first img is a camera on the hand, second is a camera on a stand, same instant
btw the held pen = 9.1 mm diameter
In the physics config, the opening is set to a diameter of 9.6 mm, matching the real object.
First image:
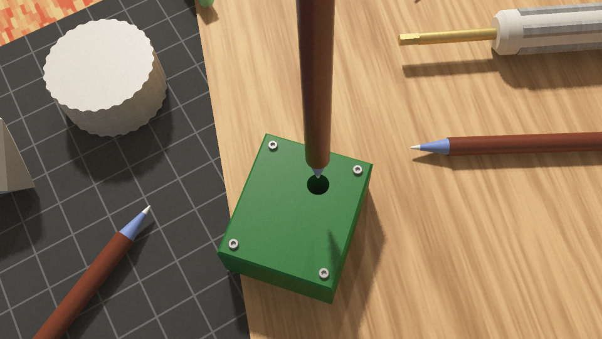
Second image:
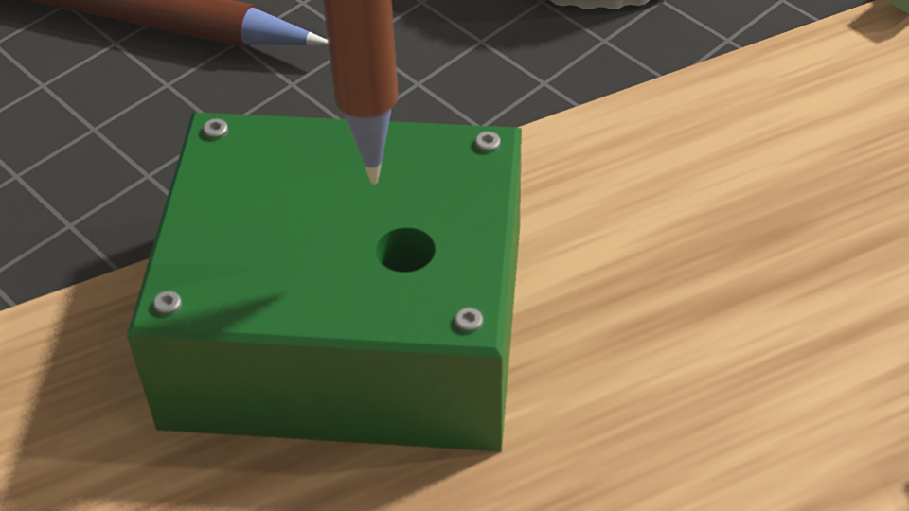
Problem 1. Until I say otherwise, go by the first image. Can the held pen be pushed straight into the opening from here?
No. Move the held pen 4.0 mm to the far side. Then slide it straight in.

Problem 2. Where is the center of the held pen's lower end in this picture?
(318, 177)

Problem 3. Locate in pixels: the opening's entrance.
(318, 184)

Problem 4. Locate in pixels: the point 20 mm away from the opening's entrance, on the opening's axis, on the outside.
(317, 164)

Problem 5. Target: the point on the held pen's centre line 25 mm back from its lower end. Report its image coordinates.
(317, 149)

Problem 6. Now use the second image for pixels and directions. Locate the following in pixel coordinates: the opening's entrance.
(405, 249)

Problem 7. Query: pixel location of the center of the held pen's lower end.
(374, 181)

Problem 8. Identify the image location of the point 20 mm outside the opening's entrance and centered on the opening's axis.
(399, 162)

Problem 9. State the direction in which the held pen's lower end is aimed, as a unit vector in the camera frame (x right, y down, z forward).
[0.02, 0.65, 0.76]

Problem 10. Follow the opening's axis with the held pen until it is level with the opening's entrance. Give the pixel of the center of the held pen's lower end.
(381, 254)

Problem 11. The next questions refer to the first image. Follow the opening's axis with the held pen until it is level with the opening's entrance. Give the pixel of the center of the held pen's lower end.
(318, 193)
